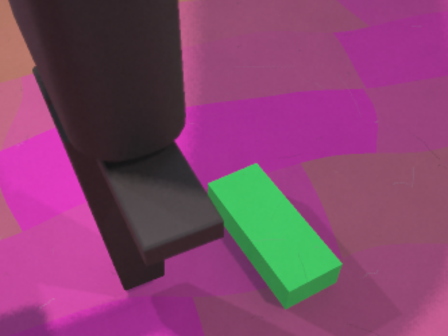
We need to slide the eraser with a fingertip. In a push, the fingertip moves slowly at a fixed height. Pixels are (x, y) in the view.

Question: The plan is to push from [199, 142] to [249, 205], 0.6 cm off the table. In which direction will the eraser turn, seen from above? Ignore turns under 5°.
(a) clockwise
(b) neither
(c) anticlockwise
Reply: b
